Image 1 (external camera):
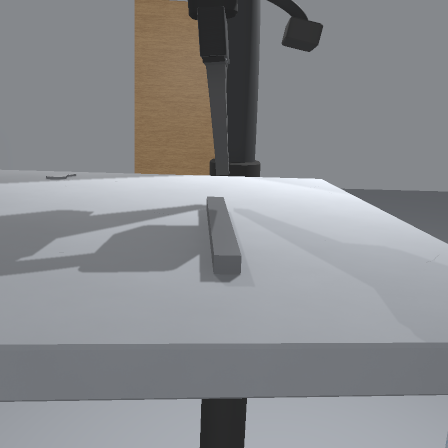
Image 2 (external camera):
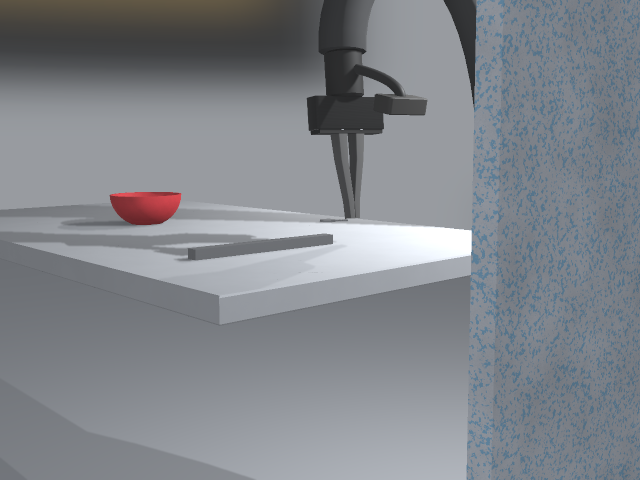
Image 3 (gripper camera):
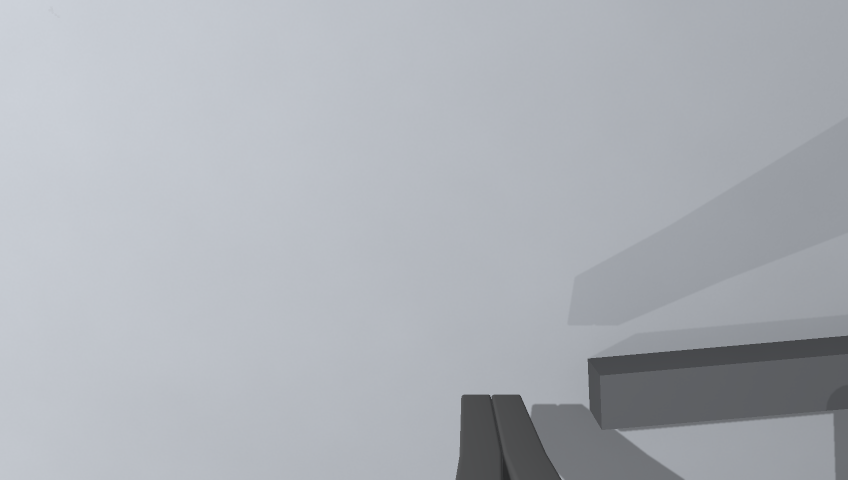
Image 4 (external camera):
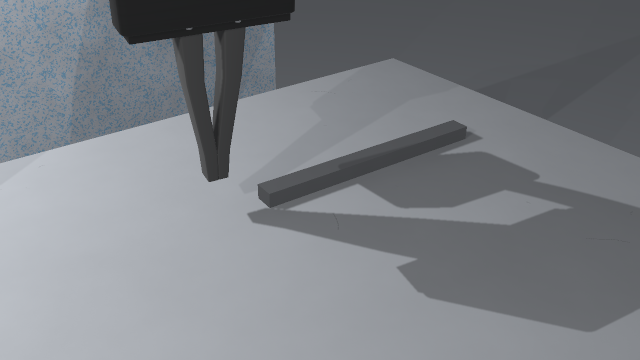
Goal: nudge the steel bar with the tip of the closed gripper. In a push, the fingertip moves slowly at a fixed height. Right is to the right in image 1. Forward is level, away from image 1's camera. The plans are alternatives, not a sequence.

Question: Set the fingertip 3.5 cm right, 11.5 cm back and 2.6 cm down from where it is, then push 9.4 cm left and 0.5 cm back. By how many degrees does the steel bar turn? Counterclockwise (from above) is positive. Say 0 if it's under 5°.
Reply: 35

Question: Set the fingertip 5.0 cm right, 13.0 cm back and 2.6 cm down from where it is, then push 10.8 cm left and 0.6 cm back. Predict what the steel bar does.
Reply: It slides, and turns counterclockwise by about 35° (seen from above).

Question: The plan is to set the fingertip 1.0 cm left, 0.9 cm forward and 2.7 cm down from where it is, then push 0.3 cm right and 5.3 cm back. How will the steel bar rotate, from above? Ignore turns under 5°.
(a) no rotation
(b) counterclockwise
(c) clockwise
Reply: a

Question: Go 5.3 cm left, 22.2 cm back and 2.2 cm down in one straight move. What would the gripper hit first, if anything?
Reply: Nothing

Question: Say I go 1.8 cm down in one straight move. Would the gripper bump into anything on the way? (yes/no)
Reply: no
